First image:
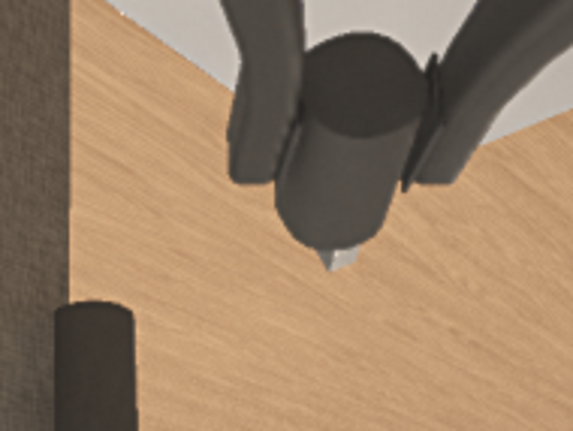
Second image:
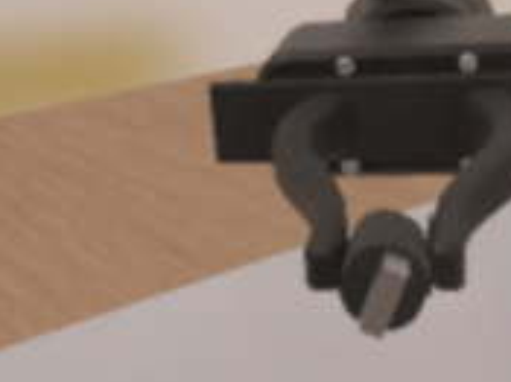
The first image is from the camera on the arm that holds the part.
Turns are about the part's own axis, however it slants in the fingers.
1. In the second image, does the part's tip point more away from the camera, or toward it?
toward
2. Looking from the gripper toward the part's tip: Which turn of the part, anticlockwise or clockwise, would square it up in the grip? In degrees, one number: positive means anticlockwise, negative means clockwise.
-23.2
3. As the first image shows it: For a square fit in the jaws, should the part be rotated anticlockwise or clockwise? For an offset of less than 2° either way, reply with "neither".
clockwise
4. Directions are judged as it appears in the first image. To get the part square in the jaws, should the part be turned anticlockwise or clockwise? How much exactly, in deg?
23.2° clockwise
